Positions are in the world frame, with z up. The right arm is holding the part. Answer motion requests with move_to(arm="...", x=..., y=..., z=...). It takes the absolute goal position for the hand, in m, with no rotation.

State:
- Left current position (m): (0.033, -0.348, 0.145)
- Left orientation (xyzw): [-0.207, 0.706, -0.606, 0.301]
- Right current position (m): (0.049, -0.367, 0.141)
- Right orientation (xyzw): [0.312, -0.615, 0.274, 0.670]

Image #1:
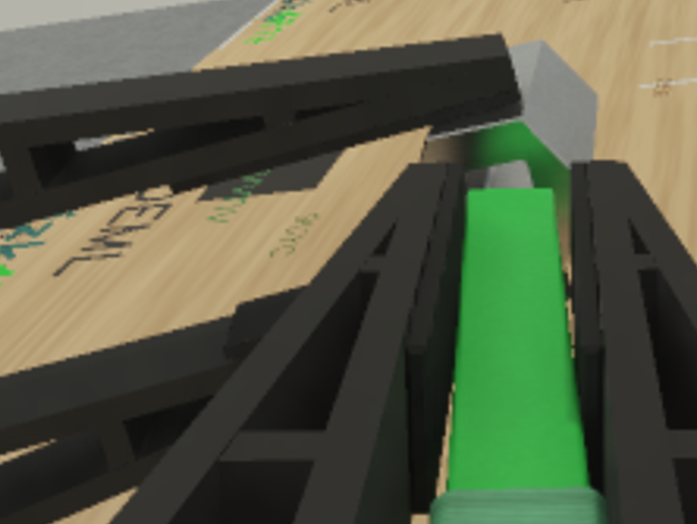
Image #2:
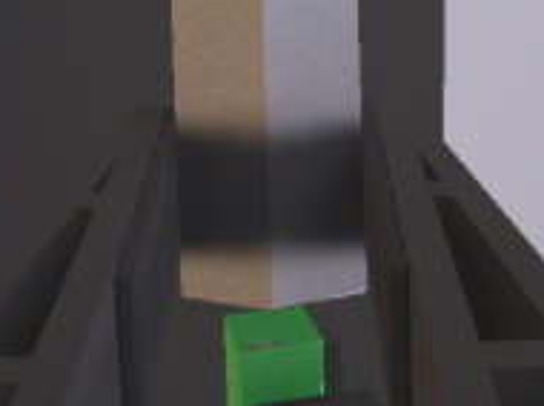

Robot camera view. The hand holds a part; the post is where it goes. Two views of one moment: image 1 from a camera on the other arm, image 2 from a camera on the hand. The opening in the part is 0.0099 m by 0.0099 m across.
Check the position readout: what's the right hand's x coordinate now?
0.049
